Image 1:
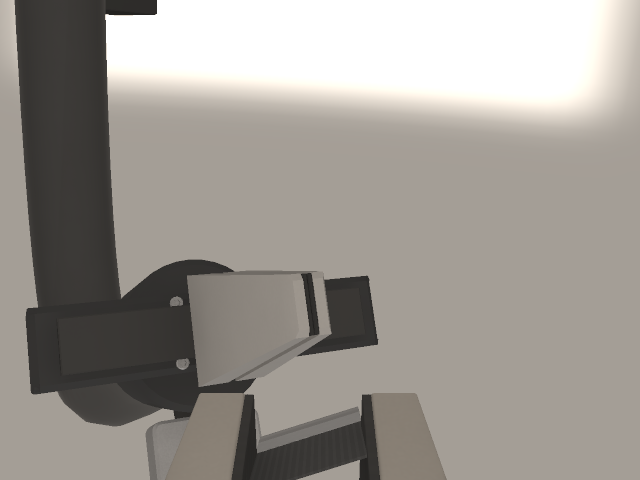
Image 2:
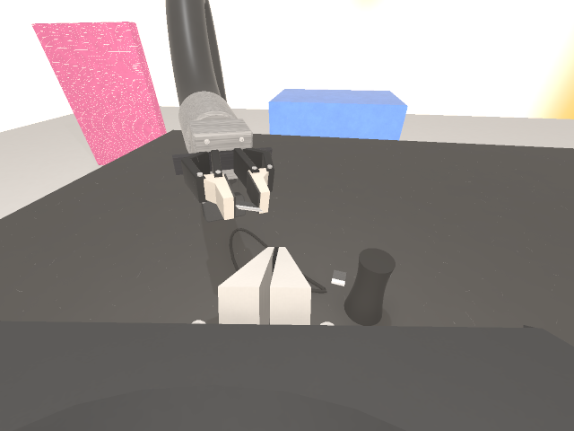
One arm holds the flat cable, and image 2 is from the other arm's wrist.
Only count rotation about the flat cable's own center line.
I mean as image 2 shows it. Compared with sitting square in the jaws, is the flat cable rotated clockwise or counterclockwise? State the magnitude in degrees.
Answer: 18° clockwise
